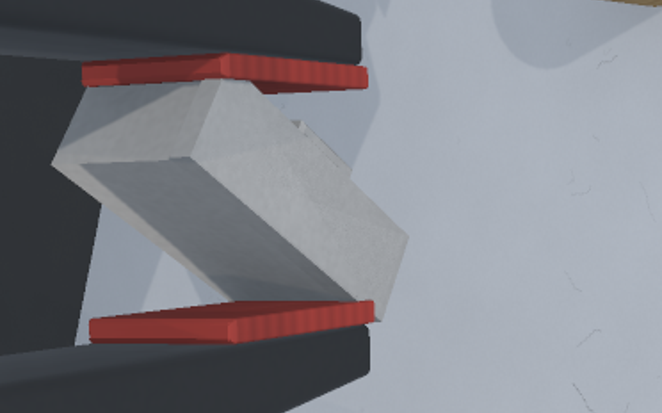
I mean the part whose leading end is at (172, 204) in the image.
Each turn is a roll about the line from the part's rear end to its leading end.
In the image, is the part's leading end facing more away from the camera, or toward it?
away

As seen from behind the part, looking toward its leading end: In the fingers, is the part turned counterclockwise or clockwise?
clockwise
